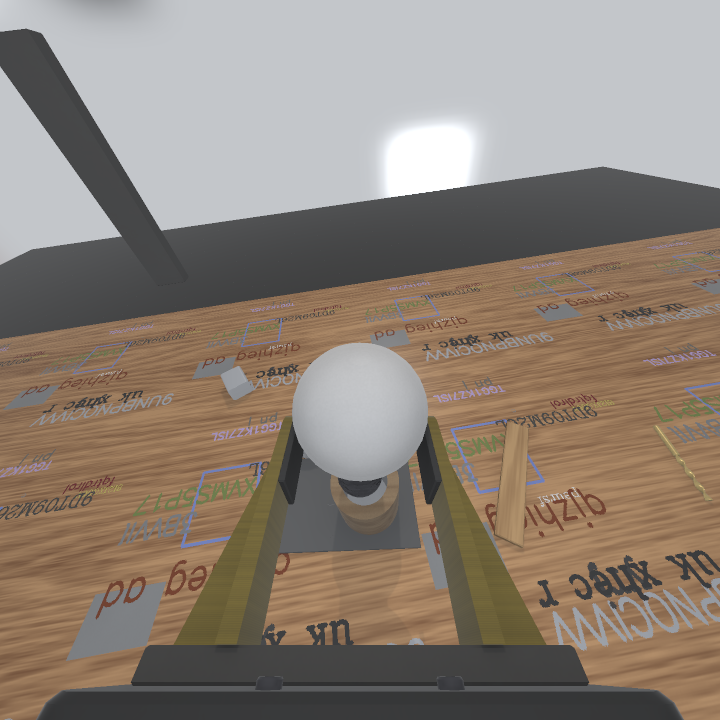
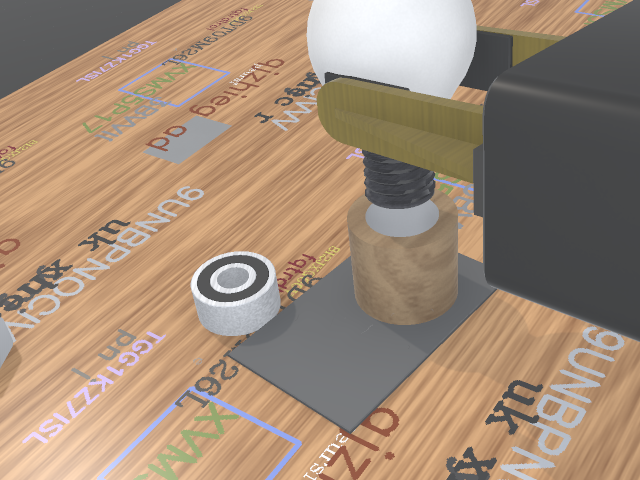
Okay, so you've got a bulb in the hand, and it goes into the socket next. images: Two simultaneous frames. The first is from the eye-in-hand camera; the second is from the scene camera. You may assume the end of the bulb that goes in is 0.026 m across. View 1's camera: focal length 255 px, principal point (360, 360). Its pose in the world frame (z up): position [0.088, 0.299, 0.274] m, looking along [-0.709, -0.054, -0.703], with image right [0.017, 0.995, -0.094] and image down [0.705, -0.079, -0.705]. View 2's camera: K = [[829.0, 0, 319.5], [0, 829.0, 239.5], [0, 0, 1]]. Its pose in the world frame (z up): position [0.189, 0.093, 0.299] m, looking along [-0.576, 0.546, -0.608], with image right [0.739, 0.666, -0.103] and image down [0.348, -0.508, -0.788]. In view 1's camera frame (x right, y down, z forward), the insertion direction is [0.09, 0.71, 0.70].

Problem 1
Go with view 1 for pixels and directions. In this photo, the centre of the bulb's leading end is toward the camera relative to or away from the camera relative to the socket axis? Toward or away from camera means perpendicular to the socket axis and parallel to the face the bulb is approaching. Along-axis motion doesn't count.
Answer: toward

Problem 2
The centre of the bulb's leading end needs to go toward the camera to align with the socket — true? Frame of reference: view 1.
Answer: no

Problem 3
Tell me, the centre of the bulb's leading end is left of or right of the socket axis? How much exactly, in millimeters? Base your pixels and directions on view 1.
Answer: left, 1.8 mm

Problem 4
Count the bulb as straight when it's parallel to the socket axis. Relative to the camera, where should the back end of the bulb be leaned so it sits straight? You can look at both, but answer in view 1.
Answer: Toward the camera

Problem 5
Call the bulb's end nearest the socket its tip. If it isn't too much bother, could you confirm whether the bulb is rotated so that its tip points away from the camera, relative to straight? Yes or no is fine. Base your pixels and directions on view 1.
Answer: No

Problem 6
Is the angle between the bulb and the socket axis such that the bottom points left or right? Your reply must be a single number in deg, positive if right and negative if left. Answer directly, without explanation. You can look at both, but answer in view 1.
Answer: -6

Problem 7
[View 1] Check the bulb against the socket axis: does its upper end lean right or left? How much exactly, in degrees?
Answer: right, 6 degrees

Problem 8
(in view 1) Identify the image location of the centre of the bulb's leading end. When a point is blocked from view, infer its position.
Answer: (360, 474)

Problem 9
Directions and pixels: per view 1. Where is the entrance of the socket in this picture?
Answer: (364, 480)

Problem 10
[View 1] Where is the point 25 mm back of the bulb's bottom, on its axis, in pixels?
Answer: (360, 451)

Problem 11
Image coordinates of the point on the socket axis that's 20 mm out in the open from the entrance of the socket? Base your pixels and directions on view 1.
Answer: (361, 466)

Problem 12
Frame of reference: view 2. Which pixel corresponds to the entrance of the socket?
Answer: (402, 214)

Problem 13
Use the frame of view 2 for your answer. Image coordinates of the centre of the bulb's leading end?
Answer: (400, 193)

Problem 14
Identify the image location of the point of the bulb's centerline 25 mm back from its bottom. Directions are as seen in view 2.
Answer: (396, 130)

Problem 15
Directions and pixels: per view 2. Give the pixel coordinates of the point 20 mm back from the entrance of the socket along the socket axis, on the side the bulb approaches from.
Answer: (399, 169)

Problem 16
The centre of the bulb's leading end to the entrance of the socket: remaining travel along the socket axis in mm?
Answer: 10.8 mm

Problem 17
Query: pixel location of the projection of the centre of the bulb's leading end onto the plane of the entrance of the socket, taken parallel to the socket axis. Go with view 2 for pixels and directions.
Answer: (401, 217)

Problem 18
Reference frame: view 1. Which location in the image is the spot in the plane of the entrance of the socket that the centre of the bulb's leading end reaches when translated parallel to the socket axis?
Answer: (361, 481)

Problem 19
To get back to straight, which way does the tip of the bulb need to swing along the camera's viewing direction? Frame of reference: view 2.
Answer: Away from the camera

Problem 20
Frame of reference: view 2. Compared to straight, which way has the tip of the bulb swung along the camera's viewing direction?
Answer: Toward the camera
